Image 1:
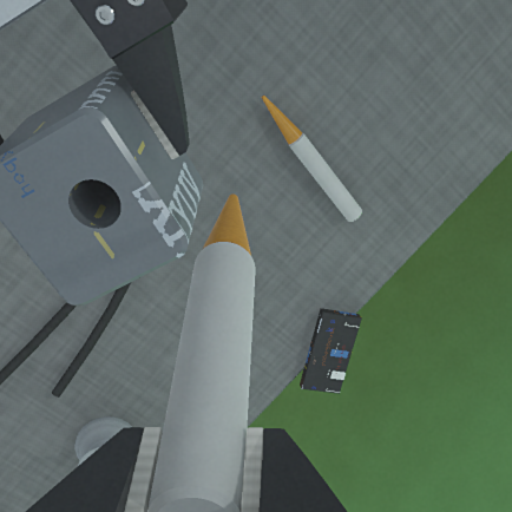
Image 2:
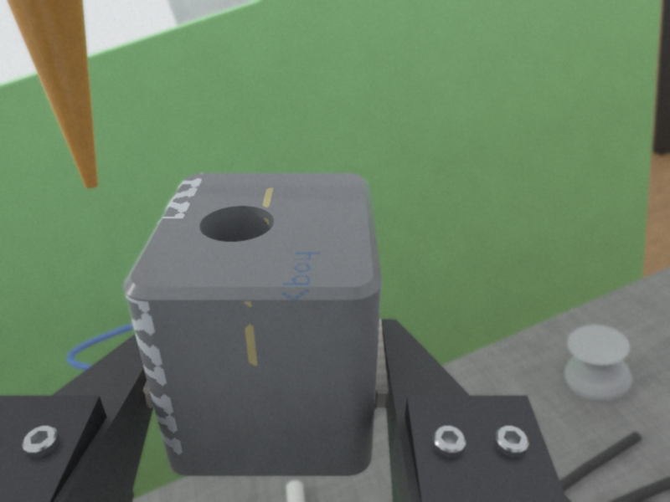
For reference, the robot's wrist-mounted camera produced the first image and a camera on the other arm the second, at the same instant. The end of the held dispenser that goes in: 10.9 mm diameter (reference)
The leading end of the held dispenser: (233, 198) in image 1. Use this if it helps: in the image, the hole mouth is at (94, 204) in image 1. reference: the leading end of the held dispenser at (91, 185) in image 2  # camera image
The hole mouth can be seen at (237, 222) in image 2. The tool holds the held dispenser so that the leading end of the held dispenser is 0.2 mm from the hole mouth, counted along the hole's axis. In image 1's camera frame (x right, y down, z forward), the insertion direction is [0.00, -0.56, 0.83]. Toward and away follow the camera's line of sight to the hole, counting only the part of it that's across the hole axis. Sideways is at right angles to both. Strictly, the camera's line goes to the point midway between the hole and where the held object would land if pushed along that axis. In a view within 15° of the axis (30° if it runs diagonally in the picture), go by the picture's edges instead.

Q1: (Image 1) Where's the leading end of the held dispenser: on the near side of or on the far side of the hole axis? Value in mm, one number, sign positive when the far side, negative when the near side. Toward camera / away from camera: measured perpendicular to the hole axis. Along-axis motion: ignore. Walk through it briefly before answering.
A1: Image 1: tip at (233, 198), hole at (94, 204)
Image 2: tip at (91, 185), hole at (237, 222)
Let g be the gap along the axis, d the offset away from image 1's camera, and s the offset to the right in image 1
s ≈ 28.7 mm
In image 1 it looks -16.6 mm out along the axis: 0.45 g + 0.88 d - 0.16 s = -16.6
In image 2 it looks 9.3 mm out along the axis: 0.88 g + 0.22 d + 0.43 s = 9.3
Solving: g = -0.1 mm, d = -13.6 mm
Answer: -13.6

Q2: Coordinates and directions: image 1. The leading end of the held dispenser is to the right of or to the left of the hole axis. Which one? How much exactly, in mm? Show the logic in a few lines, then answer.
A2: Tip at (233, 198), hole at (94, 204)
Gap along the axis ≈ 0.2 mm
Pushed straight in, it lands at (233, 198)
Its miss has a component of 128.5 px right
Scale that way ≈ 4.48 px/mm
Offset = 128.5 / 4.48 = 28.7 mm
Answer: Right, 28.7 mm

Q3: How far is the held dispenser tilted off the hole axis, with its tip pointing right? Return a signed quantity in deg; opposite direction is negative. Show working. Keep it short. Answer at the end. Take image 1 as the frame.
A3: Tip at (233, 198)
50 mm back along its center line: (219, 316)
If it were straight, that would be at (214, 310)
The difference has a component of 6.1 px right
At about 5.75 px/mm, that's 6.1 / 5.75 = 1.1 mm
Its tail end leans asin(1.1 / 50) = 1° that way, so its tip points left
Answer: -1

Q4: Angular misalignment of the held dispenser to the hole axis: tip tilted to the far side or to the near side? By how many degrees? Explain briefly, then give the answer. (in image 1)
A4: If it were straight, the held dispenser would be seen about 23° from end-on
It's seen about 24° from end-on
Its tail end leans 24 - 23 = 1° to the far side, so its tip points to the near side
Answer: Near side, 1°

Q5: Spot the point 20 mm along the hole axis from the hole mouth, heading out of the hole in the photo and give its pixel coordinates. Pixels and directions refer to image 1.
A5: (74, 242)

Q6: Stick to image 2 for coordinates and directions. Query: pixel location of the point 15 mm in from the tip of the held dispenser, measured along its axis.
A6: (71, 104)

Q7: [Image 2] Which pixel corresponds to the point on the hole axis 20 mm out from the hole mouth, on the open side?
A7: (223, 100)

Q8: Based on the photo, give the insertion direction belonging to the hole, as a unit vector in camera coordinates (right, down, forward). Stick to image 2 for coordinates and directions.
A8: [0.00, 0.85, 0.53]

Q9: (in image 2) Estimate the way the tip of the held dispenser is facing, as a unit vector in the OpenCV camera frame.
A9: [0.00, 0.86, 0.51]

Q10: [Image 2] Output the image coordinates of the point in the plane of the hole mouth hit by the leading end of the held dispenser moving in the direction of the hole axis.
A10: (92, 186)

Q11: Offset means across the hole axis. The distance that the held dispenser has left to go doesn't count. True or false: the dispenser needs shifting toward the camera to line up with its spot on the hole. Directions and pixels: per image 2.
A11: True

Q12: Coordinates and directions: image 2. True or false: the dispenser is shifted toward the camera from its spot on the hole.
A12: False

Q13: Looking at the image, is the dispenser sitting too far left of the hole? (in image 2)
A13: Yes
